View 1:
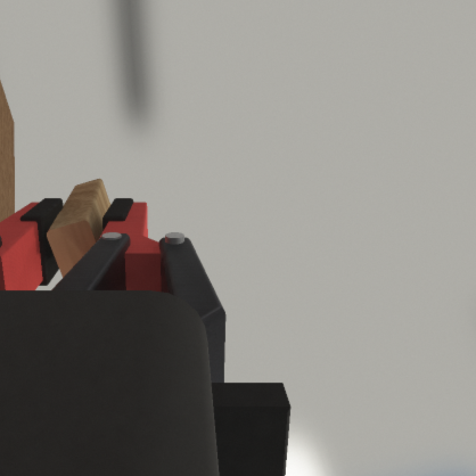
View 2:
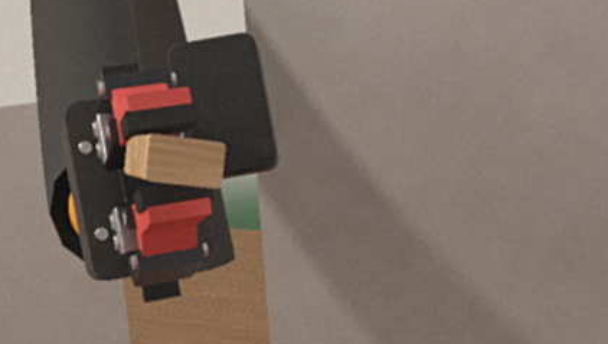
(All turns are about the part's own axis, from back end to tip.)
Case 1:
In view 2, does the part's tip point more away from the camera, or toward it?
Toward
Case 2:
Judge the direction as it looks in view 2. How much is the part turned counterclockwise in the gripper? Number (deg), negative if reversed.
-15.6
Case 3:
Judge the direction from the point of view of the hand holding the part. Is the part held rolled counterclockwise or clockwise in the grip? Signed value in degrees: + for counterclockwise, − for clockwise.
15.6
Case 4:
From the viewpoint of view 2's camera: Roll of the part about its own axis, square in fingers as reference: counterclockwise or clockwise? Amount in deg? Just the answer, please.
Clockwise, 15.6°
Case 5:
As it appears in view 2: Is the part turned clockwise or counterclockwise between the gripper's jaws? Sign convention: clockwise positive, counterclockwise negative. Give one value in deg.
15.6
